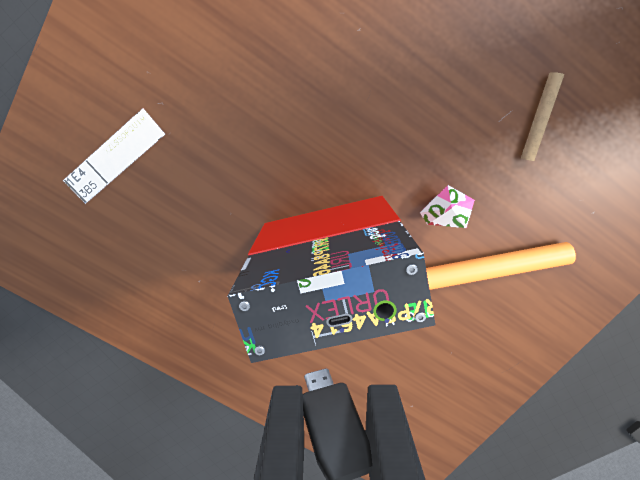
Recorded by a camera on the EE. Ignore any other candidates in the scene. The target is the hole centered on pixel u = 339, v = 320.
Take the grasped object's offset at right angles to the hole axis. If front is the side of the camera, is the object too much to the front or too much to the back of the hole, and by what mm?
Too much to the back, 1.0 mm.
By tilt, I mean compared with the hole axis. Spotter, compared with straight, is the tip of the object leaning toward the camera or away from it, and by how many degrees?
Toward the camera, 22°
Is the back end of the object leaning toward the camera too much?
No
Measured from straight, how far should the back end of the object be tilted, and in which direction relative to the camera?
22°, toward the camera
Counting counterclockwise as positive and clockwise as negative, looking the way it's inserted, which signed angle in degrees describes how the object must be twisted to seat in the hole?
12°
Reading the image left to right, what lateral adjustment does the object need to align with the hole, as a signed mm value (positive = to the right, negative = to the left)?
+8.8 mm
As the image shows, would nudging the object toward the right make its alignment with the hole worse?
No
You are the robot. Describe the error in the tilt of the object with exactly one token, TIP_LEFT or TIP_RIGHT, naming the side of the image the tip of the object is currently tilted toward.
TIP_LEFT
